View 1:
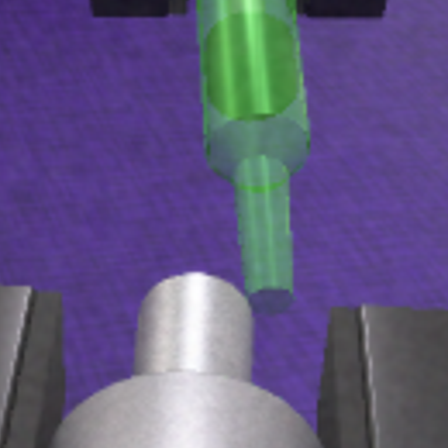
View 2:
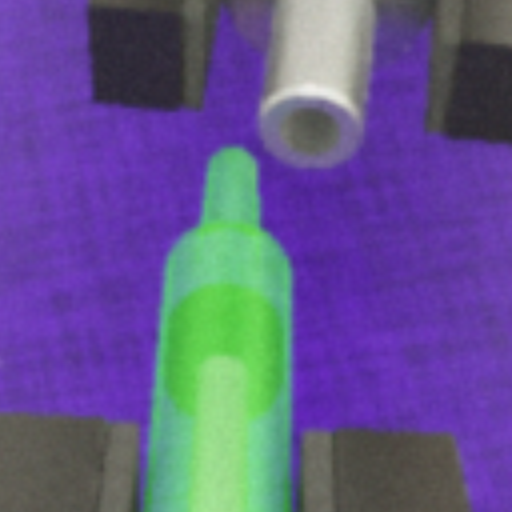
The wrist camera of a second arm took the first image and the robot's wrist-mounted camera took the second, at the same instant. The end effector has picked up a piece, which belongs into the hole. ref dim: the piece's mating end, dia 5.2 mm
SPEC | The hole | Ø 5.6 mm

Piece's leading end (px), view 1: [270, 301]
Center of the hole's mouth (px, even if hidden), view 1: [195, 317]
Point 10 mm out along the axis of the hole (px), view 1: [199, 249]
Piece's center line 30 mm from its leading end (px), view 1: [250, 59]
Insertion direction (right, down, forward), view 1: [-0.03, 0.66, -0.75]
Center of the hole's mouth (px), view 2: [309, 132]
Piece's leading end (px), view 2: [232, 168]
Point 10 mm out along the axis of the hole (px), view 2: [299, 212]
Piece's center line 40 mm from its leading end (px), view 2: [220, 444]
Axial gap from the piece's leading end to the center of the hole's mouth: 4 mm
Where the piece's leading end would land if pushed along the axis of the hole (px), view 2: [238, 134]
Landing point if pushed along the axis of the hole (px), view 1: [270, 332]

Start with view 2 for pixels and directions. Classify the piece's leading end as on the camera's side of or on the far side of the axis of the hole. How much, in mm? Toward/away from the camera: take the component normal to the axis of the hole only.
Far side, 2 mm

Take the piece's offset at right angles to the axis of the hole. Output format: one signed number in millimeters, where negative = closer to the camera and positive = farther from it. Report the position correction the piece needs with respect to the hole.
-2

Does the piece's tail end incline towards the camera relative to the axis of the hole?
Yes

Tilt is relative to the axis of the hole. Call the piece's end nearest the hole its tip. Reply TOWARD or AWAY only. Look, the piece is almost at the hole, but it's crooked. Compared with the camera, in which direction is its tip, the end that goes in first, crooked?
AWAY

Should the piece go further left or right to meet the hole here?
right

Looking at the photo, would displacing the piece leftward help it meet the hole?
No

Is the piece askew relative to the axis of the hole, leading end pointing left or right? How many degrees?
Left, 4 degrees

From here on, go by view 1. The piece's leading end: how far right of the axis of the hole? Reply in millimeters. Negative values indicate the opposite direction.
6

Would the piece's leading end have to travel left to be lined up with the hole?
Yes
